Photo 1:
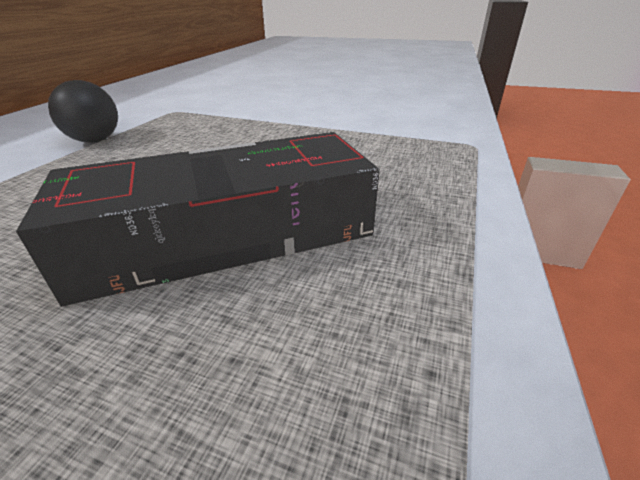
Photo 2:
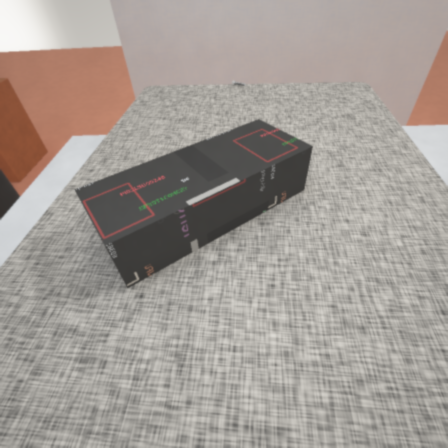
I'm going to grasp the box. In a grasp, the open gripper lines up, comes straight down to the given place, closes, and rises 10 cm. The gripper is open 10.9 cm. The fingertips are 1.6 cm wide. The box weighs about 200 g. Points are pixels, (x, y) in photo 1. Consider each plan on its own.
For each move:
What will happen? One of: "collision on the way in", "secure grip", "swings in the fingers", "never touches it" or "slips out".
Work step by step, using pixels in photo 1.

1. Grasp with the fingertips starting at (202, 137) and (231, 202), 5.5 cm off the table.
Way in: clear.
Between the pads: nothing. They close 0.3 cm short of it.
Answer: never touches it

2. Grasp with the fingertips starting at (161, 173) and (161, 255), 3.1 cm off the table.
Way in: clear.
The fingers overlap it by 2.1 cm from their tips.
Width at the pads: 7.7 cm
Once gripped, the pads press on it head-on.
Weight: about 200 g
Center of mass: (220, 204), 3.8 cm horizontally from the middle of where it's gripped
The pads can hold that.
Answer: secure grip

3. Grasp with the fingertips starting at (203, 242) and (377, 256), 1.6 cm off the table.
Way in: a finger hits the box at (185, 199).
Answer: collision on the way in
